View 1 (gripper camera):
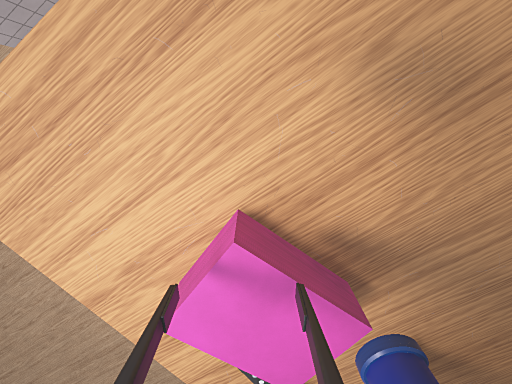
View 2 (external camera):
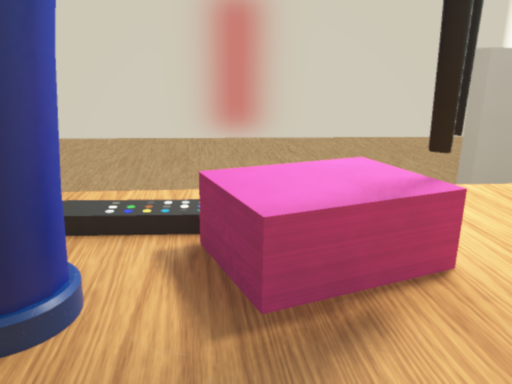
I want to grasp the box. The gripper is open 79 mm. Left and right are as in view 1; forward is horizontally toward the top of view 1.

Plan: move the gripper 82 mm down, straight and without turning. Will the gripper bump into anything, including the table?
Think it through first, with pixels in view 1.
Path of the gripper's tip: (237, 290) to (242, 228)
Height above the table: 94 mm to 12 mm
Nothing is in the way.
Answer: No.

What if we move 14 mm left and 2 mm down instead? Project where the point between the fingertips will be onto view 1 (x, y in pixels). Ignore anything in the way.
(217, 288)

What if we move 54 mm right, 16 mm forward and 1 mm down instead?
(319, 269)

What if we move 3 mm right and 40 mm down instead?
(243, 254)

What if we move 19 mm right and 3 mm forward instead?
(265, 286)
